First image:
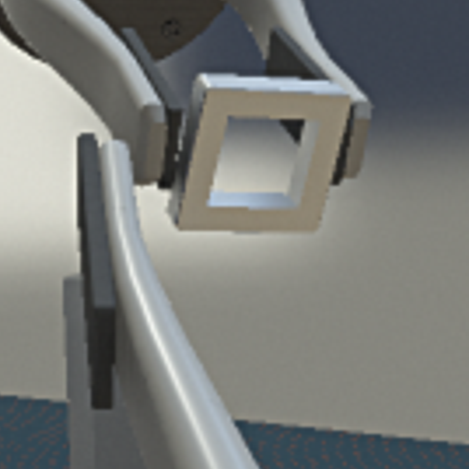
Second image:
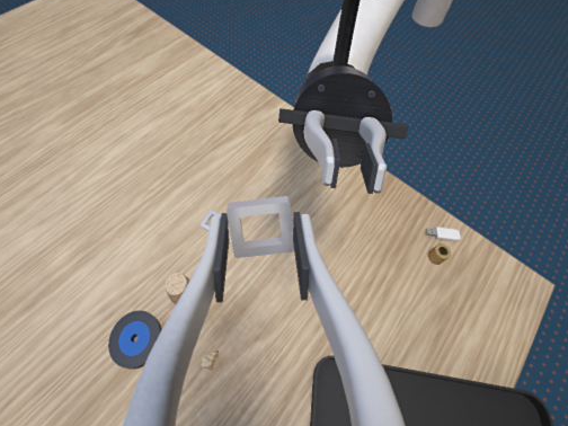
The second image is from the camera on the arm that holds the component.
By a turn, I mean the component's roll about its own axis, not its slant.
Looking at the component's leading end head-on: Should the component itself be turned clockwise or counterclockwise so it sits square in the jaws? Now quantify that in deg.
Counterclockwise, 5 degrees
